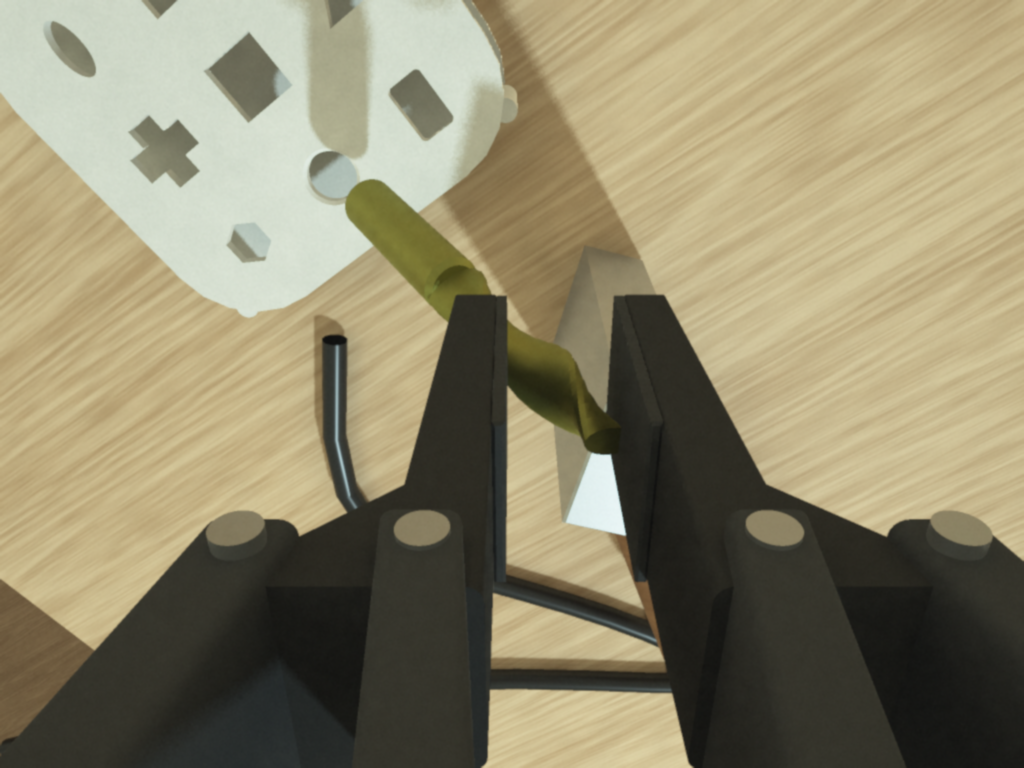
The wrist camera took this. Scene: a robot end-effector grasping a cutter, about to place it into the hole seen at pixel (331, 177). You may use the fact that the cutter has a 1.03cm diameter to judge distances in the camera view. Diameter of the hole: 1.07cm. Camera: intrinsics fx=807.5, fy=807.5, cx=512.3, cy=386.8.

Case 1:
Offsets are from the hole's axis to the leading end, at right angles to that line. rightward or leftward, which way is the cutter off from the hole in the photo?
rightward
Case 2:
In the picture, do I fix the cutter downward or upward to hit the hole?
Fix it upward in the picture.
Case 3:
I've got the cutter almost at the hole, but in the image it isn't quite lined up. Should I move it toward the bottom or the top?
top
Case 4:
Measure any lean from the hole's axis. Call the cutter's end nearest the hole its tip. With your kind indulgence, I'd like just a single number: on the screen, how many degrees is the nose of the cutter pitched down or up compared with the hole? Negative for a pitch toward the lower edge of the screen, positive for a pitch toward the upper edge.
+10°
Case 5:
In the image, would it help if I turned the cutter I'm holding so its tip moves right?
Yes
